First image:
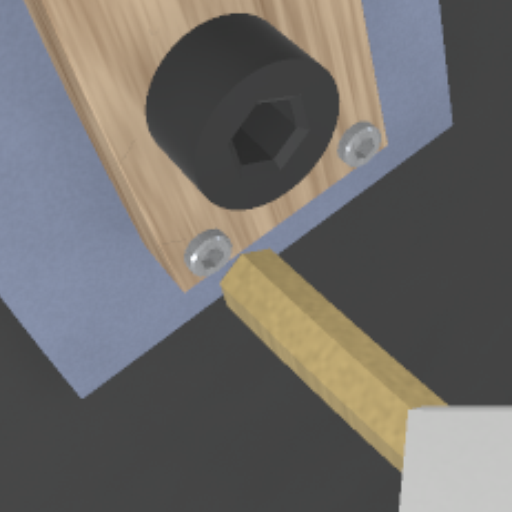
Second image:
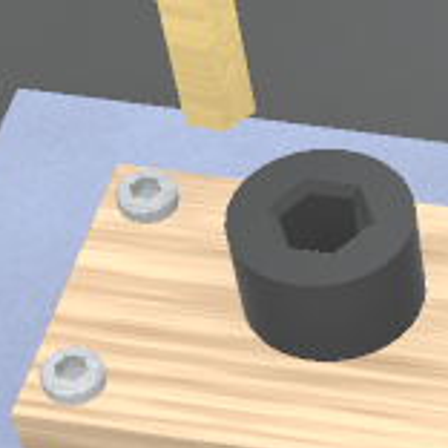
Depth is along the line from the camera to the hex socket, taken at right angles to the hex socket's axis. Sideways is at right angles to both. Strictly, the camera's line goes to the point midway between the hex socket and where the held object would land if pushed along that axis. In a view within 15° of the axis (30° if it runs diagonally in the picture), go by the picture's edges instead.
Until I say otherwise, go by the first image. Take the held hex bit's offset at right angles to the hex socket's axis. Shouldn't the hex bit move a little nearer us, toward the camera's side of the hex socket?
Yes
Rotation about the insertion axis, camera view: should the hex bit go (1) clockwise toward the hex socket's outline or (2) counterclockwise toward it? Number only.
2
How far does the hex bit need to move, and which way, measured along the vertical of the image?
13.5 mm toward the top
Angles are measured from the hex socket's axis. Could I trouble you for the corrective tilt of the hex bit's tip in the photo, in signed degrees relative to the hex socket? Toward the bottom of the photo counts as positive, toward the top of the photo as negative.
-3°
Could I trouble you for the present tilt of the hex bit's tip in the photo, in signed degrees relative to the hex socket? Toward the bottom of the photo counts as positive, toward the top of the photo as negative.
+3°
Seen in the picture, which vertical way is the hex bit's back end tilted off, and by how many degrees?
Up, 3°
